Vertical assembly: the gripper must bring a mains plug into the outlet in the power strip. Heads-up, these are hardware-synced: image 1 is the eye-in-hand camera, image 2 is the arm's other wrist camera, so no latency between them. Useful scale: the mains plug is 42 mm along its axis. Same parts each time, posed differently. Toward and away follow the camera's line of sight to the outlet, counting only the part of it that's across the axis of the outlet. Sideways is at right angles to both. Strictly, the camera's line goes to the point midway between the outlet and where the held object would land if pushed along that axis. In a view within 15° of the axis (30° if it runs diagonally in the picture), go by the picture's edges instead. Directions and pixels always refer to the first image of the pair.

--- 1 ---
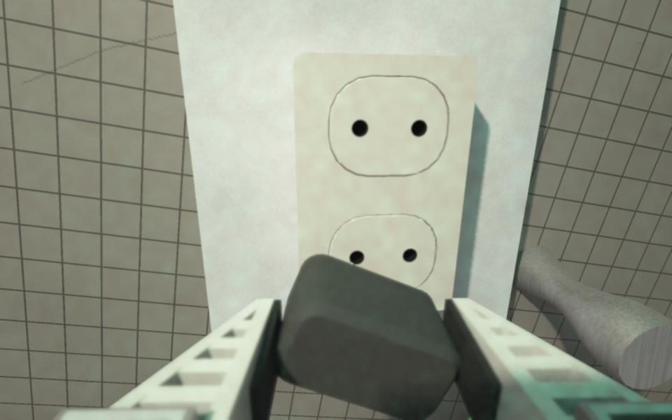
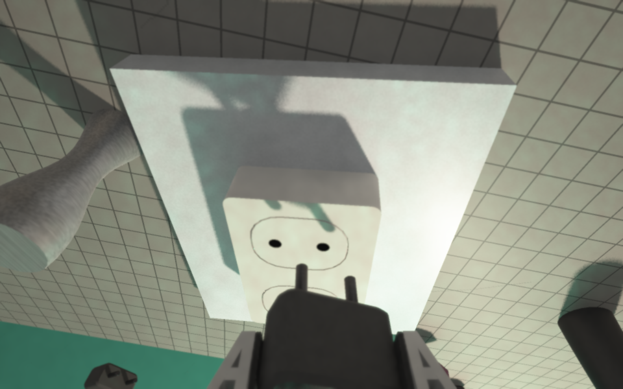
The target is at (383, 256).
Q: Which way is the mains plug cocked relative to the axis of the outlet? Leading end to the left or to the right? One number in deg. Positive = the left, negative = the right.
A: -5
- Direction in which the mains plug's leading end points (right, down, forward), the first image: [-0.02, -0.30, 0.95]
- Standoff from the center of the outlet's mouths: 12 mm

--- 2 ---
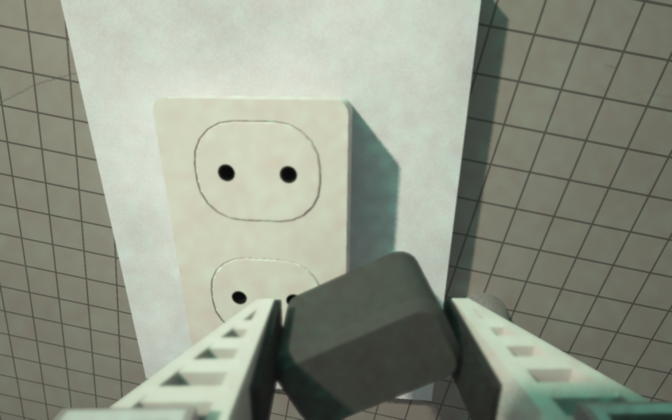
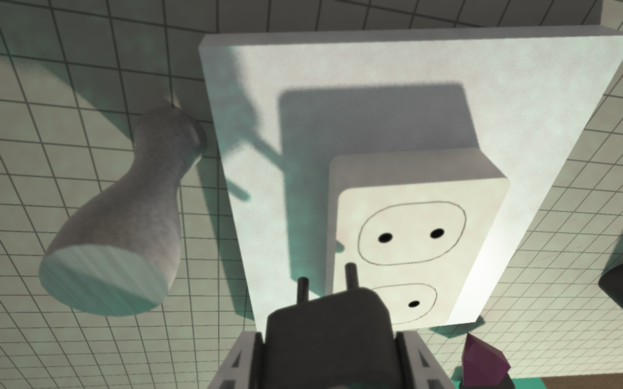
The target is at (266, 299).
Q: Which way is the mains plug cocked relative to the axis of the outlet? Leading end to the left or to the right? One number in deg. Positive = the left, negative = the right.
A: 6
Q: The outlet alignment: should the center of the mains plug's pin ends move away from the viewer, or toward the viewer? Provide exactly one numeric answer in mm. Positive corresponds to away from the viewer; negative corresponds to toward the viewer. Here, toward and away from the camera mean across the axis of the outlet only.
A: 21
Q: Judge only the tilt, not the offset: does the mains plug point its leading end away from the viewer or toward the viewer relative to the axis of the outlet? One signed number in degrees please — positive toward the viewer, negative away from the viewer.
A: -4
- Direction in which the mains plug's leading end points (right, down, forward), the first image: [-0.02, -0.30, 0.95]
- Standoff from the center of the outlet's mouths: 3 mm

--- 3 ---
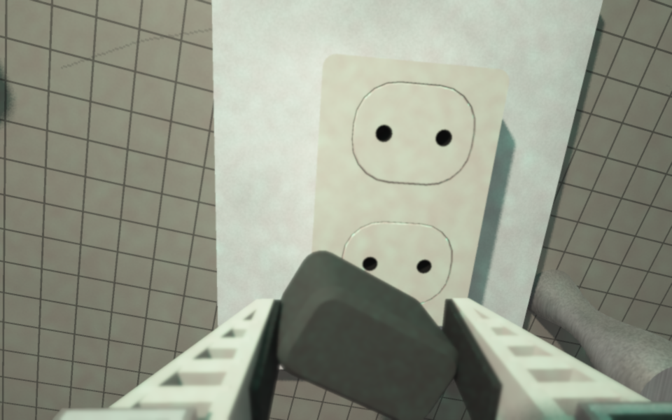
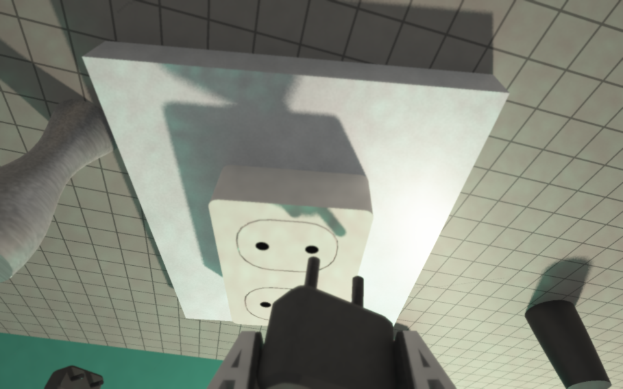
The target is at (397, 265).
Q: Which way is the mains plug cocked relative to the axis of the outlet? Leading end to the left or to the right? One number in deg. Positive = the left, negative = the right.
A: 6
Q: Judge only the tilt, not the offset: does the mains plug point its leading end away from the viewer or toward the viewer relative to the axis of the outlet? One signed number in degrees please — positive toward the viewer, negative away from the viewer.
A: -3
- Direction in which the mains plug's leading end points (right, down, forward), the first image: [-0.14, -0.20, 0.97]
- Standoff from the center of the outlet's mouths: 10 mm
